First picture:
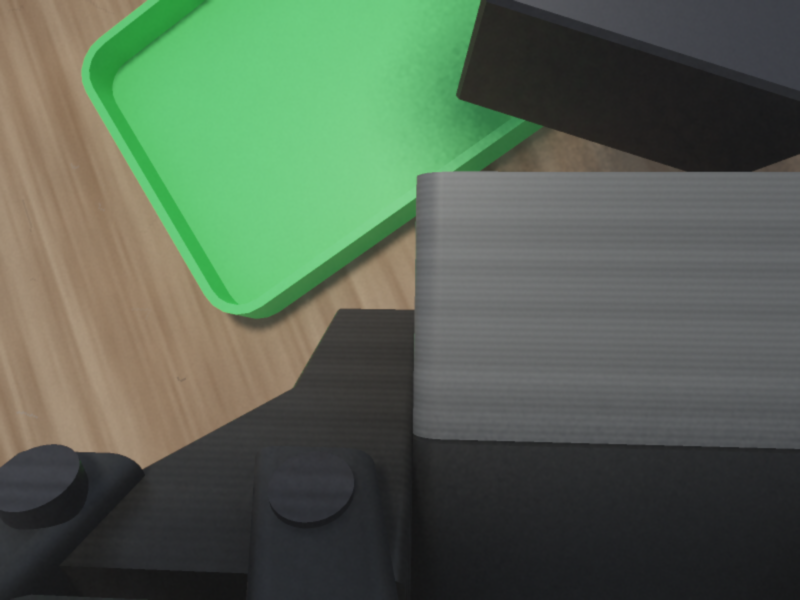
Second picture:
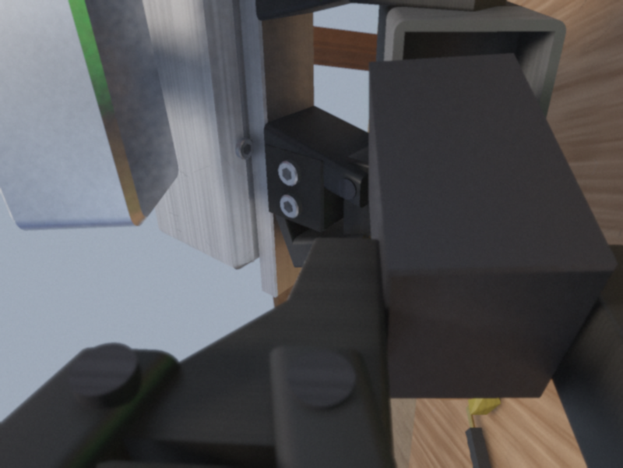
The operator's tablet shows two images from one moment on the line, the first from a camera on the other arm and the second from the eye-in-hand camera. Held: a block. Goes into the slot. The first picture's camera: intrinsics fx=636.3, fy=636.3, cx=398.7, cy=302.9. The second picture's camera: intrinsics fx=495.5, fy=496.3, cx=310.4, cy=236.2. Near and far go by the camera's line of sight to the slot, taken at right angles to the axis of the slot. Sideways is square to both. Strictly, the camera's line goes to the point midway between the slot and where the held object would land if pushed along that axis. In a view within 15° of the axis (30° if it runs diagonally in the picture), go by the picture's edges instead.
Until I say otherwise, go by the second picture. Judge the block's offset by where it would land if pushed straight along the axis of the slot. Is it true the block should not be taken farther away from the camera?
No
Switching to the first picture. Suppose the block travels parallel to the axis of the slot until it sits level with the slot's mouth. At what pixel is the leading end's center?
(625, 188)
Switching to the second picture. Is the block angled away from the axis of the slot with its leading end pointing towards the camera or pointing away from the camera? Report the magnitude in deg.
Towards, 15.1°
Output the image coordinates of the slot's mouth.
(465, 123)
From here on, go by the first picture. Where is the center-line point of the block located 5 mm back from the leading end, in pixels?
(649, 40)
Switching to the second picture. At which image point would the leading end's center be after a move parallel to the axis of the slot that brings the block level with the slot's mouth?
(426, 121)
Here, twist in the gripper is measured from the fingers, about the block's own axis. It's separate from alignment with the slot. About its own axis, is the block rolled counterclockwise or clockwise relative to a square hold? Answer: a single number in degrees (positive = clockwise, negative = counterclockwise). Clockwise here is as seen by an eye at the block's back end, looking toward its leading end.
-3.0
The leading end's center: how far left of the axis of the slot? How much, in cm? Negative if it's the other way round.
0.48
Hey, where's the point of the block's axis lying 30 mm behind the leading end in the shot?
(469, 309)
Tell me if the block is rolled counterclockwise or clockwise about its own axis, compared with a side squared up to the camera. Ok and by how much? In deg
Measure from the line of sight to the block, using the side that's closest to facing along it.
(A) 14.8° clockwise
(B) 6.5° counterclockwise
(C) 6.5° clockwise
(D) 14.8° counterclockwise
A
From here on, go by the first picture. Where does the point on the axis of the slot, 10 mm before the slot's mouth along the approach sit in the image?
(608, 71)
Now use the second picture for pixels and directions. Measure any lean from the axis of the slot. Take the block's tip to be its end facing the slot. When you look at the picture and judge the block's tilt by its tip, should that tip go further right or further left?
The tip should go further left.
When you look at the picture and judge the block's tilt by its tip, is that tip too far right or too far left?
The tip is too far right.
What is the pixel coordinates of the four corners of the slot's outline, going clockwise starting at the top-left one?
(404, 31), (555, 31), (517, 201), (391, 199)
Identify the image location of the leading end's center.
(431, 133)
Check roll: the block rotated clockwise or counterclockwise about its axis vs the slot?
Counterclockwise
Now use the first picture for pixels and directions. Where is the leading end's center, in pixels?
(627, 109)
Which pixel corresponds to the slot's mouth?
(606, 200)
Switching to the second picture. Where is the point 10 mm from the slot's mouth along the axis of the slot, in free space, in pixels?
(480, 146)
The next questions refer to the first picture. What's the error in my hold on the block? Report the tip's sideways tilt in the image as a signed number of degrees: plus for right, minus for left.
-15.9°
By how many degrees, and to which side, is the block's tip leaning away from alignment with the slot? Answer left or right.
15.9 degrees, left
